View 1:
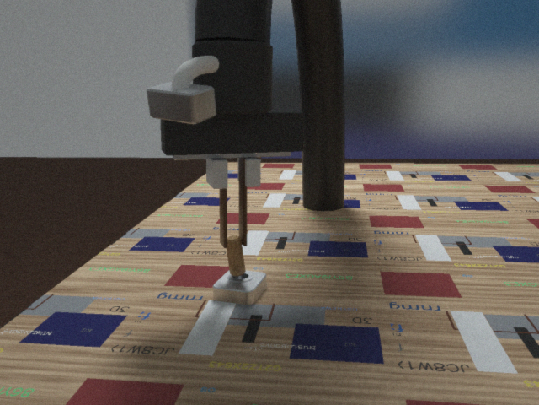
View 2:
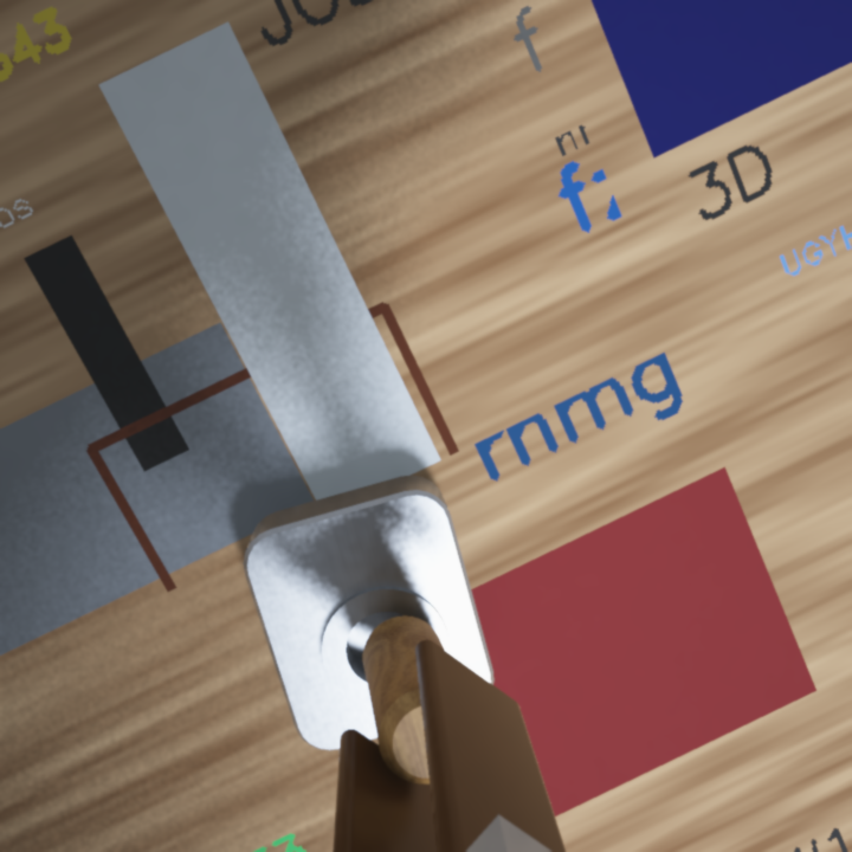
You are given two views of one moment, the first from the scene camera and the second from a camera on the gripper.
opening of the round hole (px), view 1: (240, 276)
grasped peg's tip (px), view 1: (238, 273)
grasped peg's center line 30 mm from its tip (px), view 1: (234, 245)
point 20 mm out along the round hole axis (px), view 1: (240, 257)
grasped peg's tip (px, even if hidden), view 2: (401, 651)
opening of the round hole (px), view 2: (385, 649)
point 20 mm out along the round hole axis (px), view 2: (390, 698)
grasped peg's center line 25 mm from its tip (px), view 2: (418, 704)
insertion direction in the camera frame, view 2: [-0.08, -0.18, 0.98]
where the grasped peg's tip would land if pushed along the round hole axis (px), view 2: (401, 647)
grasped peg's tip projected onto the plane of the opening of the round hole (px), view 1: (238, 275)
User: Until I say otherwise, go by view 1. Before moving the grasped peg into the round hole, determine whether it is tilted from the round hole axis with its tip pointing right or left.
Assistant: right
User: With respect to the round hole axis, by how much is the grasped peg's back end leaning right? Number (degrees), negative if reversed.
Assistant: -6
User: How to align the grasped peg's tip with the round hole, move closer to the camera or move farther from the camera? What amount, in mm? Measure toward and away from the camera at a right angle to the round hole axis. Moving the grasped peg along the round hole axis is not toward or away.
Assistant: closer, 1.7 mm
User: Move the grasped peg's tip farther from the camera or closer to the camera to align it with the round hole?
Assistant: closer
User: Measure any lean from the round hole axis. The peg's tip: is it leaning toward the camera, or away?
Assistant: away
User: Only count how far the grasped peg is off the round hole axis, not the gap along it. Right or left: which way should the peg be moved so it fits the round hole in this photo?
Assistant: right
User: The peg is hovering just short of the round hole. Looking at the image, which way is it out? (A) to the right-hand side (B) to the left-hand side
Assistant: B
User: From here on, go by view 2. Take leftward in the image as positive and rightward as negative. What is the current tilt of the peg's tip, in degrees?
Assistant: 4°
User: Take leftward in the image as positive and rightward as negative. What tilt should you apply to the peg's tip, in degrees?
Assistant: -4°
